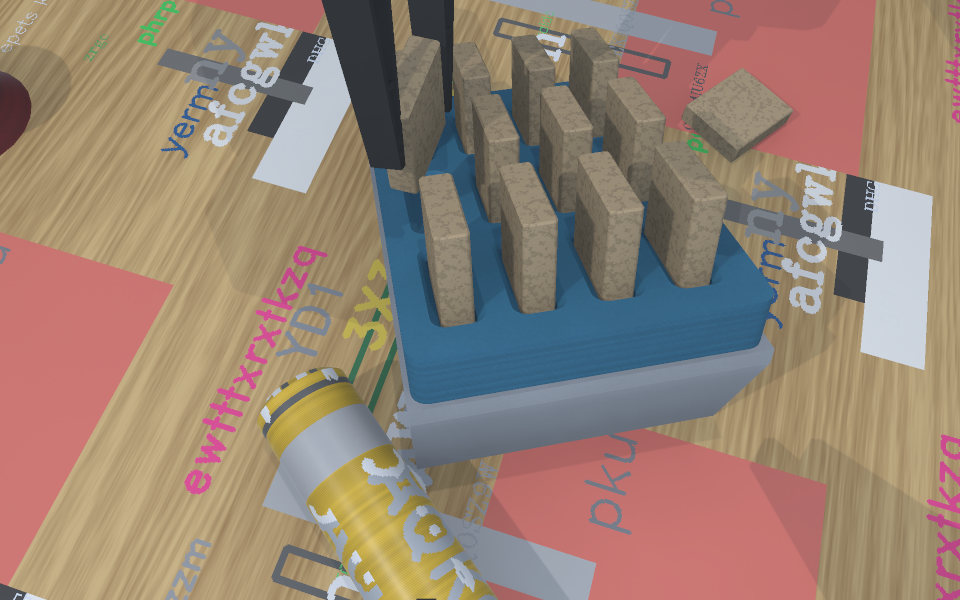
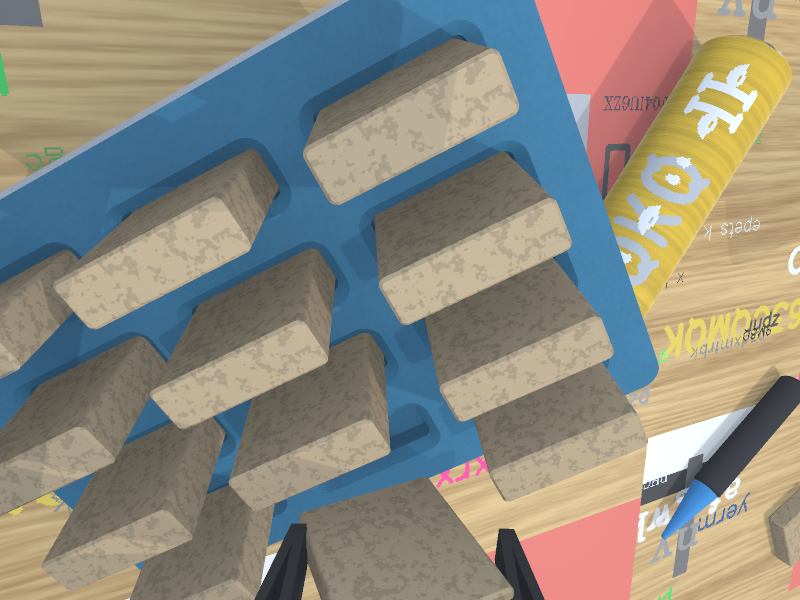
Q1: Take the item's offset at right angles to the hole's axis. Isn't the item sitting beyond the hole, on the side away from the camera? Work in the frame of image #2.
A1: Yes
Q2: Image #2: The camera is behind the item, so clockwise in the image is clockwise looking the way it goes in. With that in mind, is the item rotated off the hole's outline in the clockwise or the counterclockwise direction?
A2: It's rotated off in the clockwise direction.
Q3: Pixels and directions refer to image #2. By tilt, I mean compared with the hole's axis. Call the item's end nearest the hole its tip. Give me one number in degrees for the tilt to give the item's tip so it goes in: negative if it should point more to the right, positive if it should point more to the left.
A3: -20°
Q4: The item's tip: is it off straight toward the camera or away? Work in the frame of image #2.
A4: Away, by 8°.
